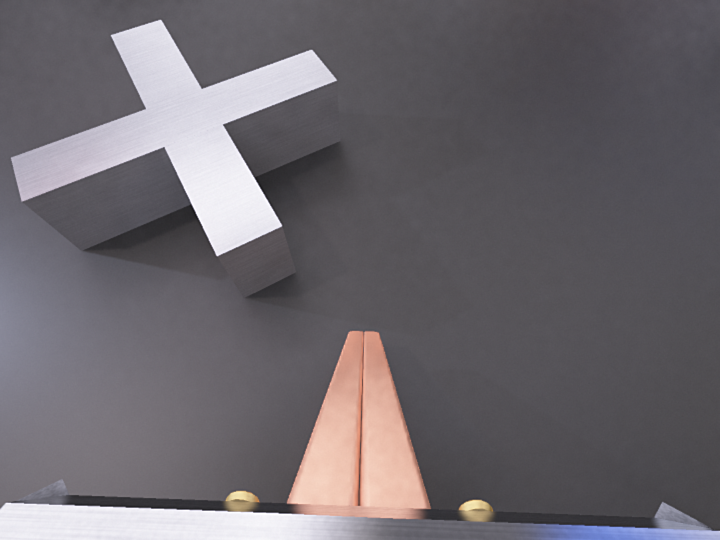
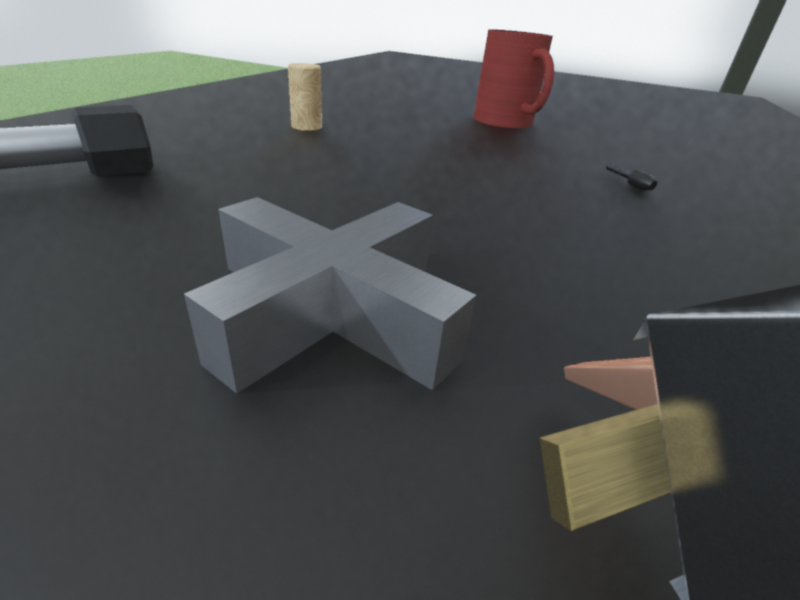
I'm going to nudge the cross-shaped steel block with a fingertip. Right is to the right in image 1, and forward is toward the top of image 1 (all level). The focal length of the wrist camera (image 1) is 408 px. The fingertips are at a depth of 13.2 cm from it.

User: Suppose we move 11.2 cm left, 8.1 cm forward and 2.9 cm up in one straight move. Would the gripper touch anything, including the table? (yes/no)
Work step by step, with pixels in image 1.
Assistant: Path of the gripper's tip: (363, 336) to (43, 87)
Height above the table: 1.5 cm to 4.4 cm
After 4.2 cm, a finger hits the cross-shaped steel block at (248, 254).
Answer: yes
